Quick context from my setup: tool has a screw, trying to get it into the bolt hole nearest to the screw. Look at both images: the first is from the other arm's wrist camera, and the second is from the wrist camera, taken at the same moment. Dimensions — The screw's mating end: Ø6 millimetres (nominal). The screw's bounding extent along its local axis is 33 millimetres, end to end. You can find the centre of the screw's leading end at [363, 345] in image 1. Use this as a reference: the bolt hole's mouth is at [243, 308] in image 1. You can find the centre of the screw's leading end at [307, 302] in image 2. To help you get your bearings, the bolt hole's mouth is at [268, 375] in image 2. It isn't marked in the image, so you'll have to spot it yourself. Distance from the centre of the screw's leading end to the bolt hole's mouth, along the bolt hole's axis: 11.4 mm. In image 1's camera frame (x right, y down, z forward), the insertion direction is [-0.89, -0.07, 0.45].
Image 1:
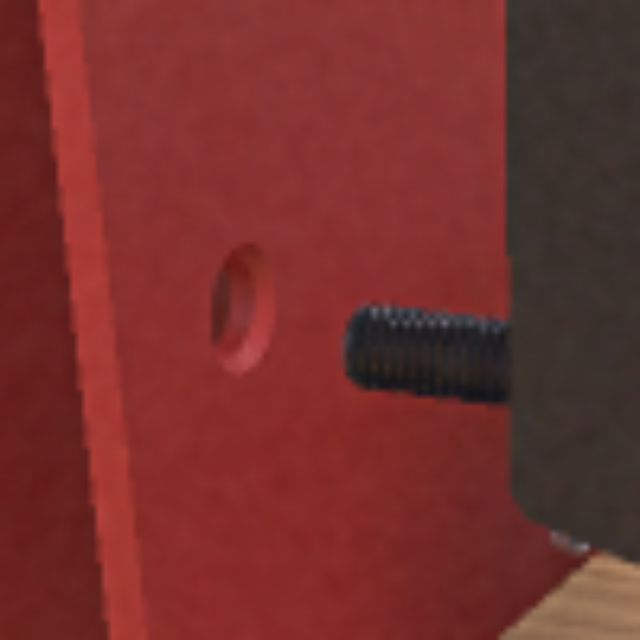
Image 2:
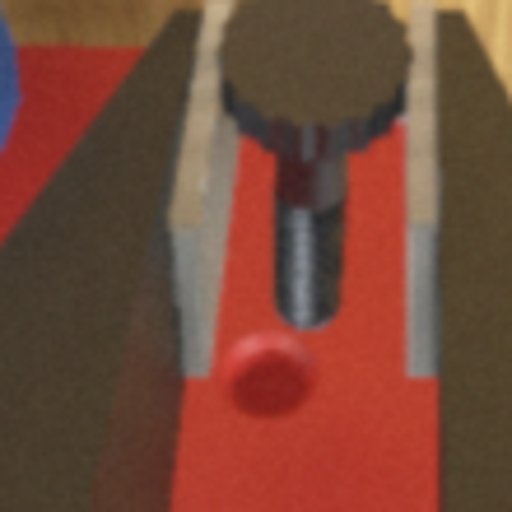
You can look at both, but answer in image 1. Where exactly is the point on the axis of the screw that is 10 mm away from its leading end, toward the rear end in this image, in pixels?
[492, 361]
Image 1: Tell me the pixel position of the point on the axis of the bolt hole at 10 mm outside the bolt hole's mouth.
[371, 320]
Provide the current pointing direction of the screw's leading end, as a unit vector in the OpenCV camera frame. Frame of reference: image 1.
[-0.87, -0.09, 0.49]
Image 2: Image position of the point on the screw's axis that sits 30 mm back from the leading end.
[314, 76]
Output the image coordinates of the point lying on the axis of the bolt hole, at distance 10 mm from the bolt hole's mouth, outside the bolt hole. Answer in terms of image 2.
[262, 313]
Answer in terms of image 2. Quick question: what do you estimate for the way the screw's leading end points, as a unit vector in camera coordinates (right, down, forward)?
[-0.06, 0.63, 0.77]
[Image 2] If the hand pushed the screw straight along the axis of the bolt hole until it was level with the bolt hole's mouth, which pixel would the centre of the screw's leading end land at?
[312, 374]
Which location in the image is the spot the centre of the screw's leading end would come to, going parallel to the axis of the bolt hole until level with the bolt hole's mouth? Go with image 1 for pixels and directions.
[215, 330]
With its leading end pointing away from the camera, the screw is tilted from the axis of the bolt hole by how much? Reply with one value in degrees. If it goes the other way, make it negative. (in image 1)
3
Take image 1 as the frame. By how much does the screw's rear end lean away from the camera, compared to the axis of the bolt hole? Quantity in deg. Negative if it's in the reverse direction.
-3
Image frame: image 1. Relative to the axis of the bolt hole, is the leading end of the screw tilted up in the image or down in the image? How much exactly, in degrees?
up, 1°
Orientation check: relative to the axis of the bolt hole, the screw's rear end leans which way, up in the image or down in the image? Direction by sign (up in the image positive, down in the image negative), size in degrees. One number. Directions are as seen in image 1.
-1
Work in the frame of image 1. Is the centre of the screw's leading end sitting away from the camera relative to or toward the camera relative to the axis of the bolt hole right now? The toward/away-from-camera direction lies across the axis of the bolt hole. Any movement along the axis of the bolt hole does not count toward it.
toward
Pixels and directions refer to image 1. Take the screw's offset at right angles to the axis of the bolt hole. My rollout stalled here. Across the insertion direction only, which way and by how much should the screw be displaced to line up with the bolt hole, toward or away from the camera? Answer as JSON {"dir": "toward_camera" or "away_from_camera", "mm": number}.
{"dir": "away_from_camera", "mm": 3.5}
